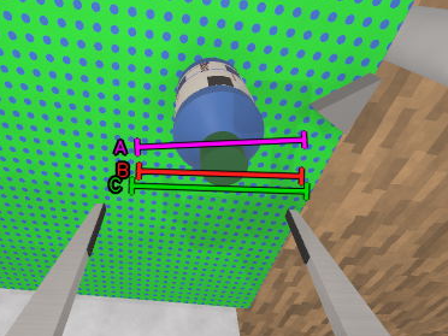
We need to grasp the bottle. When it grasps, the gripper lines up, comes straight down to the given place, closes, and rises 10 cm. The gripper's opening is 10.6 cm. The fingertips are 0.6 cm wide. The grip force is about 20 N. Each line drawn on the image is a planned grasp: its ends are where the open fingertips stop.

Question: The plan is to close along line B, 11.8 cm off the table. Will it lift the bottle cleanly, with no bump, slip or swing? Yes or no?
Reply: No
